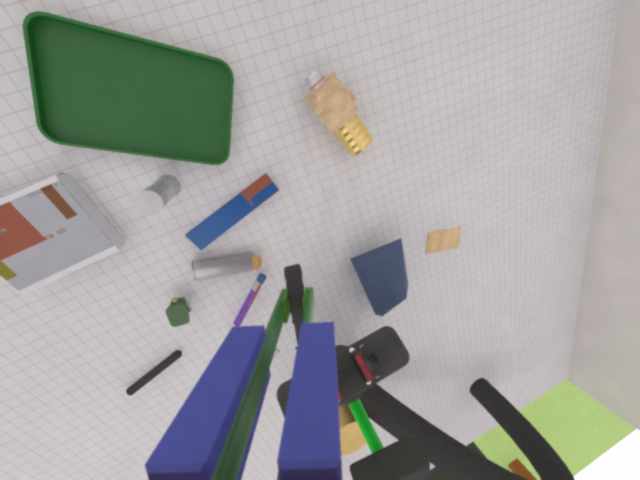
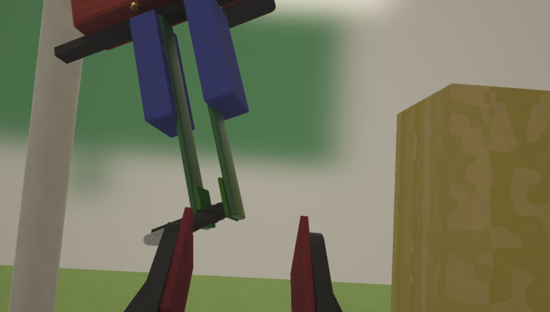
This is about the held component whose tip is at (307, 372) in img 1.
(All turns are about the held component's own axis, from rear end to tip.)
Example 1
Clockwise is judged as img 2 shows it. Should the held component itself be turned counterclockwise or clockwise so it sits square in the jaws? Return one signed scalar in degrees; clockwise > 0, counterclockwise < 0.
-19
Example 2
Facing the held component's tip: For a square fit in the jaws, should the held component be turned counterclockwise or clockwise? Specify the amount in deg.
counterclockwise, 19°
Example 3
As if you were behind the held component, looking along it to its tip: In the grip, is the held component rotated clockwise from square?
no
